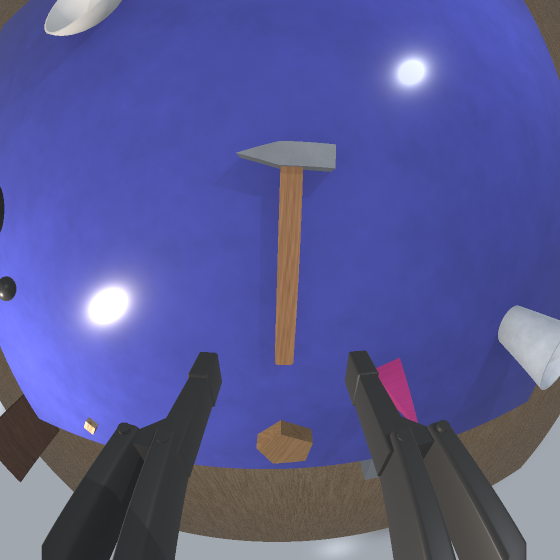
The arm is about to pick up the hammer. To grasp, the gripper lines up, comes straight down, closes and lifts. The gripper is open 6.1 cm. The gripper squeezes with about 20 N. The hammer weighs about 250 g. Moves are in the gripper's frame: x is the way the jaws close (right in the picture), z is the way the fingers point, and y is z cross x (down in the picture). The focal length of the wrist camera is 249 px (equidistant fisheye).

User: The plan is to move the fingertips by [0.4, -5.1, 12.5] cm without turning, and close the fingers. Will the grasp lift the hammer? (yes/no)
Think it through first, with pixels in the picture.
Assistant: Open fingertips: [251, 233] and [320, 232]
Their height above the table: 0.5 cm
Way in: clear.
The fingers overlap it by 1.1 cm from their tips.
Width at the pads: 1.9 cm
Once gripped, the pads press on it head-on.
Weight: about 250 g
Center of mass: [294, 171], 5.4 cm horizontally from the middle of where it's gripped
The pads can hold that.
Answer: yes

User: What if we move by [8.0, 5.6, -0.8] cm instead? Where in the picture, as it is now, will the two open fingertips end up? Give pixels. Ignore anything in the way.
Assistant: [366, 444] and [448, 425]

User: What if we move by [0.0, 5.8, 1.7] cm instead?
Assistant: [237, 420] and [329, 419]
